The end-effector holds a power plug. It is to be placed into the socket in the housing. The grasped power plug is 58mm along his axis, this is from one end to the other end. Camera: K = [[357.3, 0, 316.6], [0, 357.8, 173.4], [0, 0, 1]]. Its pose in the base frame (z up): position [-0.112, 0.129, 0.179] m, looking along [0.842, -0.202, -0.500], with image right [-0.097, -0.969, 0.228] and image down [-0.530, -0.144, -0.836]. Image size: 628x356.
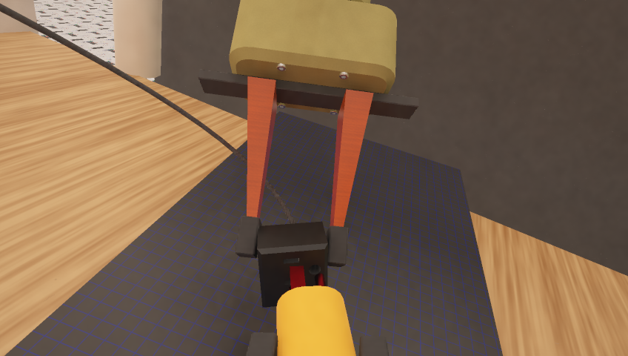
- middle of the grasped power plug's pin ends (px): (306, 276)
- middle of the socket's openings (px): (302, 270)
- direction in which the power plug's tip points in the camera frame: [-0.11, -0.47, 0.87]
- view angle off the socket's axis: 40°
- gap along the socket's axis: 3 mm
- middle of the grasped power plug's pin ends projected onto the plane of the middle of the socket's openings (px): (306, 272)
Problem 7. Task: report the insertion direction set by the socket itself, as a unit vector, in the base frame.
[0.99, 0.00, -0.13]
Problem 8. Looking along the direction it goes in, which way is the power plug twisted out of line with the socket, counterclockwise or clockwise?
It's twisted 4° clockwise out of line.
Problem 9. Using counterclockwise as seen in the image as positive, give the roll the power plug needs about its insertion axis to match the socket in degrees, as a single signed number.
4
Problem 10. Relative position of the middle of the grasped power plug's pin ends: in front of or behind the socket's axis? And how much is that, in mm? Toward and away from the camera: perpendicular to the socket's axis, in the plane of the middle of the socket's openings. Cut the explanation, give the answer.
1 mm behind
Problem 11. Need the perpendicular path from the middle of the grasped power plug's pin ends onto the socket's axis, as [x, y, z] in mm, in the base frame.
[0.1, 2.0, 0.8]
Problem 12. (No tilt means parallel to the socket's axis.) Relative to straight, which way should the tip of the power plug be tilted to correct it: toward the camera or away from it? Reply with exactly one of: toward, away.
away
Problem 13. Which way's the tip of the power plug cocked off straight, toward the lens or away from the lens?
Toward
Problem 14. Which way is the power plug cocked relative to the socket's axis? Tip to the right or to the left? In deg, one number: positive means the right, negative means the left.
+1
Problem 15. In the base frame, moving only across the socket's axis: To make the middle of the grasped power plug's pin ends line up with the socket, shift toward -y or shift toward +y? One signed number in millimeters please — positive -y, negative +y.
-2
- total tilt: 4°
